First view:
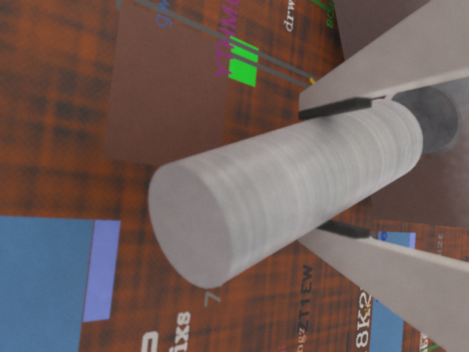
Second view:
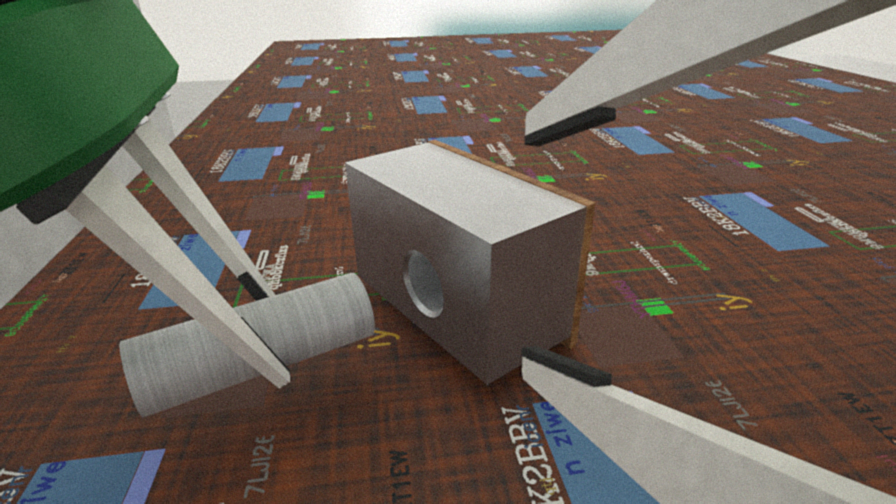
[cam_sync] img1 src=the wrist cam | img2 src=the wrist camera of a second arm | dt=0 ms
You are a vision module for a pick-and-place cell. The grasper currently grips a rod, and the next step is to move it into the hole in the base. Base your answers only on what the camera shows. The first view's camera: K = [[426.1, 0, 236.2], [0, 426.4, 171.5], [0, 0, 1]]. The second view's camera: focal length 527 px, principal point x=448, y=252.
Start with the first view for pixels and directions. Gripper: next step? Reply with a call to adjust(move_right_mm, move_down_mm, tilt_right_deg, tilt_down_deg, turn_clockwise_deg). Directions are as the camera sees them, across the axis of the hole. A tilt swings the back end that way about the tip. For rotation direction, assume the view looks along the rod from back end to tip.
adjust(0.8, 2.7, 3, 6, 0)
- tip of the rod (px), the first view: x=382, y=139
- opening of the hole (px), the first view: x=417, y=121
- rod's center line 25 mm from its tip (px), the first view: x=344, y=156
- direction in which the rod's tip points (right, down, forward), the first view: [0.71, -0.27, 0.66]
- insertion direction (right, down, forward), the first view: [0.68, -0.38, 0.63]
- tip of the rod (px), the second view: x=361, y=304
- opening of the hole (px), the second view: x=422, y=284
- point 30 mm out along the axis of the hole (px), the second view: x=365, y=307
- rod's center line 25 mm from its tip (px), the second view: x=304, y=322
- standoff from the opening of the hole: 30 mm
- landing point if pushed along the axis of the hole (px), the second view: x=418, y=281
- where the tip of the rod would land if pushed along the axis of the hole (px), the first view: x=417, y=114
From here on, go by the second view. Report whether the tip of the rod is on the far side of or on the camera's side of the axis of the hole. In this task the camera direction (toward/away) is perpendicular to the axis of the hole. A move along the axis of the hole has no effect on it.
far side
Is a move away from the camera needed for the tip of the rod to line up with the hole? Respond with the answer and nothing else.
no
